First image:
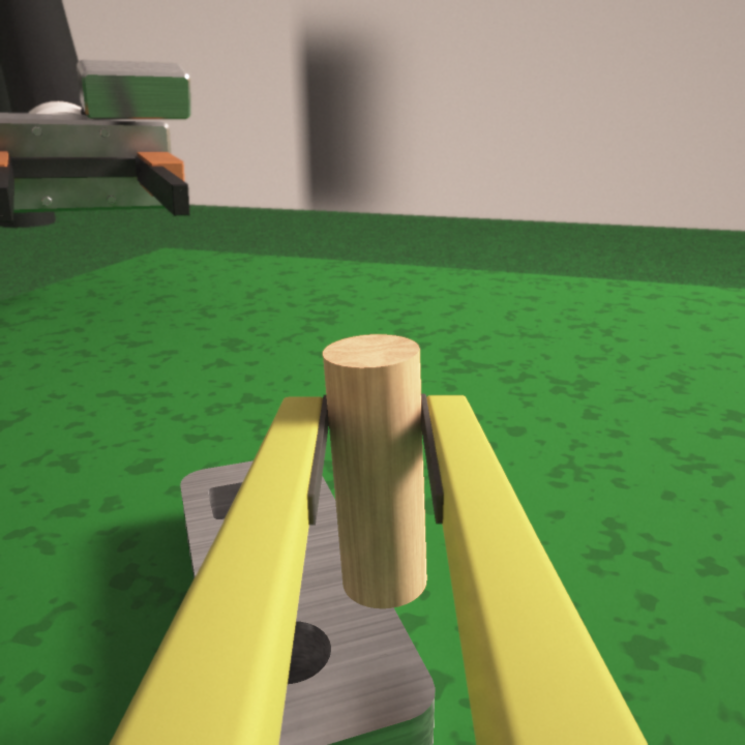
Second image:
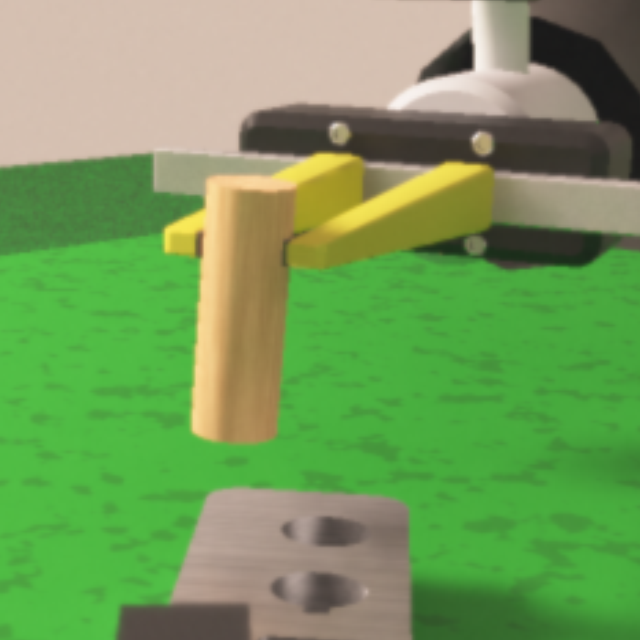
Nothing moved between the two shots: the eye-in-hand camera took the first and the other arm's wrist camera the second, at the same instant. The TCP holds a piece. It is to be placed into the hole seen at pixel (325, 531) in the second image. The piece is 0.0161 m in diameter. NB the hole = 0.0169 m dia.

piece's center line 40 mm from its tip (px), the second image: (249,220)
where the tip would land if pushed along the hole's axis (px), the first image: (384,648)
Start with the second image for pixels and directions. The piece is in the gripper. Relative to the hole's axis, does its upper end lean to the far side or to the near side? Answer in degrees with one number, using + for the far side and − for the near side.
-1
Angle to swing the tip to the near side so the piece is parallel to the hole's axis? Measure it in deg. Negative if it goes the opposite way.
+1
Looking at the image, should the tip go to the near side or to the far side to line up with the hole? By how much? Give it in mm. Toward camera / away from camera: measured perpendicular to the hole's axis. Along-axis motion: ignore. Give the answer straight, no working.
near side, 6.9 mm
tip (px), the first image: (384,579)
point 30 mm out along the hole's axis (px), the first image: (280,524)
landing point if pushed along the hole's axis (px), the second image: (231,515)
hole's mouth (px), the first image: (288,651)
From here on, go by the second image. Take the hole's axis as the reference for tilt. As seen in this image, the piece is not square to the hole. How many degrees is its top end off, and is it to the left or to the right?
2 degrees, to the right
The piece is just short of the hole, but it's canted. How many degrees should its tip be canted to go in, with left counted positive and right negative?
-2°
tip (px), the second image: (234,430)
